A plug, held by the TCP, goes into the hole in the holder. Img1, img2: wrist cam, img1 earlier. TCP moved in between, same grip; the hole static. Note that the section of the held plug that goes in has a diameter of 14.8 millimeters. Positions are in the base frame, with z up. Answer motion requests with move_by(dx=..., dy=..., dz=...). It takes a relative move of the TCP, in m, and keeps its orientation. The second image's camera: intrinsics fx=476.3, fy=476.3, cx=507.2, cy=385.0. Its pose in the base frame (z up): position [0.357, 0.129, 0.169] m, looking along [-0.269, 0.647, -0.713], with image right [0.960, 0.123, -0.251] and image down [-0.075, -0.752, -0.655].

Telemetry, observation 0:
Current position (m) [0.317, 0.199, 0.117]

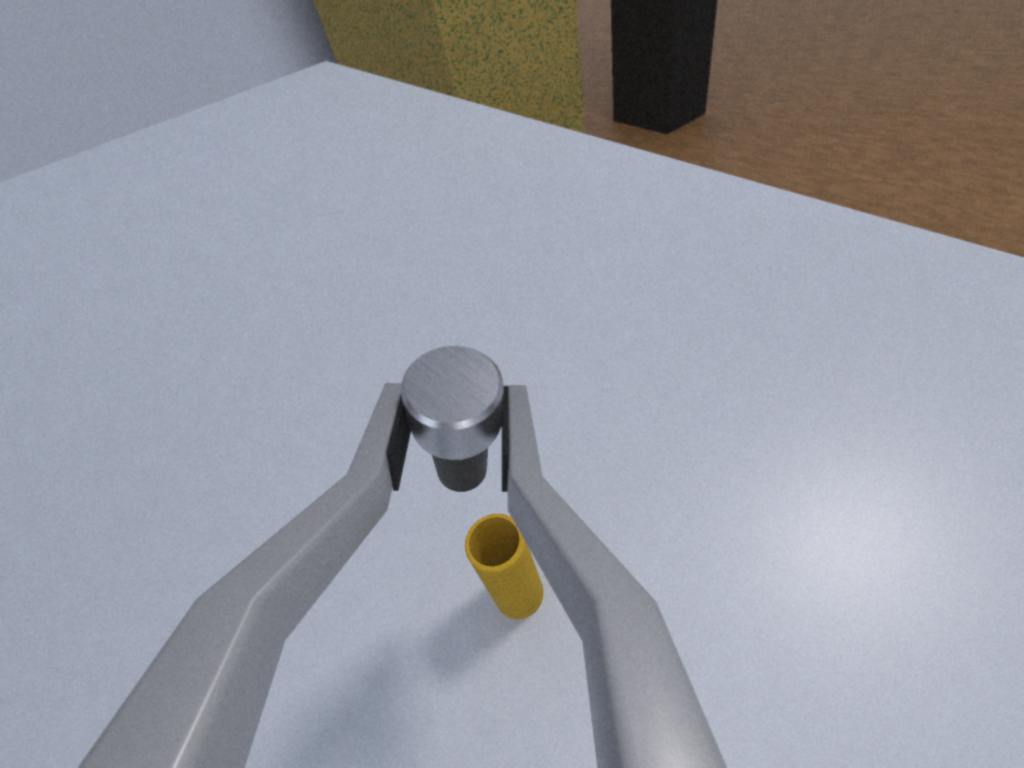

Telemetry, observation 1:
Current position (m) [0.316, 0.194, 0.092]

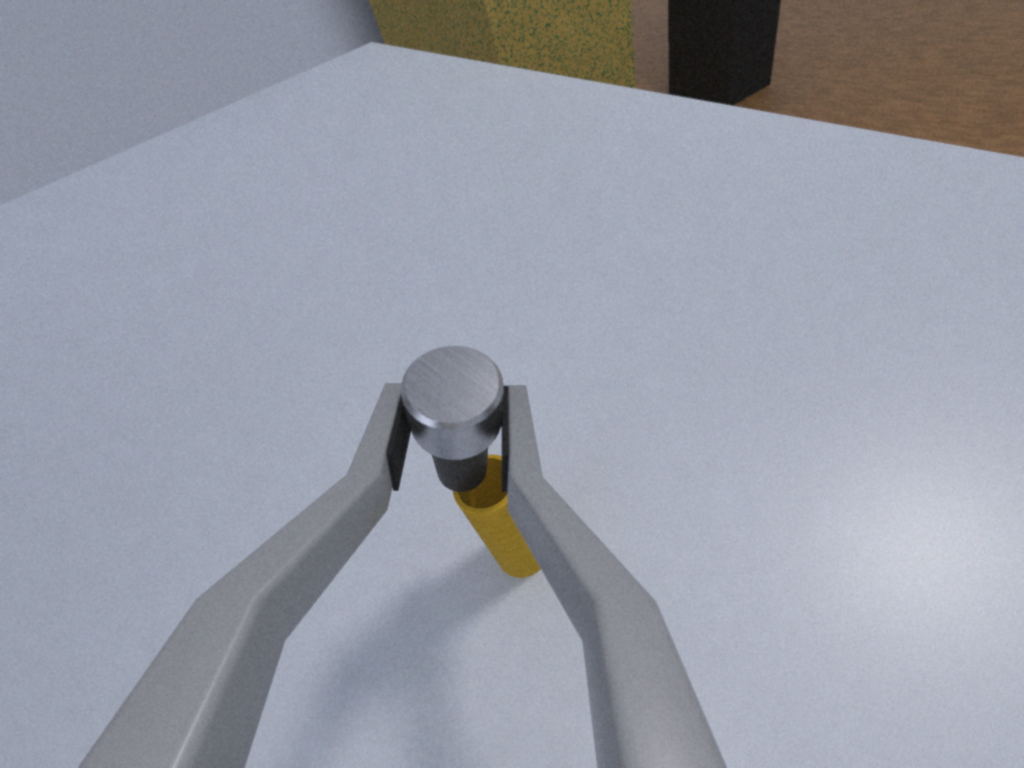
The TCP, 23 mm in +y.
move_by(dx=0.000, dy=0.023, dz=0.000)
